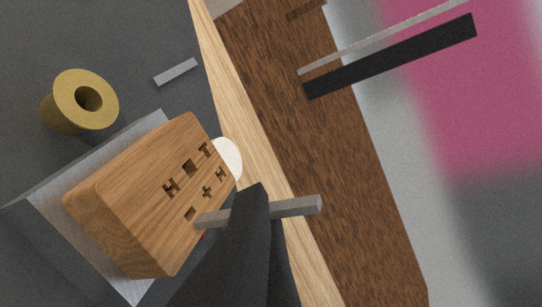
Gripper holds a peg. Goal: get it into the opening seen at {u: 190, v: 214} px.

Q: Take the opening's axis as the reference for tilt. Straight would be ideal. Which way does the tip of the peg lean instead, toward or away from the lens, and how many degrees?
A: Toward the lens, 6°
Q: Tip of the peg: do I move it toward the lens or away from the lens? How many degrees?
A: Away from the lens, 6°
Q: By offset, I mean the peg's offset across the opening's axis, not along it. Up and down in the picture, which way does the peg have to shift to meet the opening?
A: Up
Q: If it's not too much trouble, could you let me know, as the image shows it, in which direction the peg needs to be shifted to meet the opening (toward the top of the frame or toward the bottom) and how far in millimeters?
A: Toward the top of the frame, 4.5 mm
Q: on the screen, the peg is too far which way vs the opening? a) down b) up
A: a
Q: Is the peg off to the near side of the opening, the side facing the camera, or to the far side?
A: near
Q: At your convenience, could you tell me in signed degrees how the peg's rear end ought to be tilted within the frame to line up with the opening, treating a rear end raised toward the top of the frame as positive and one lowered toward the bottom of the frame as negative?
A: +3°
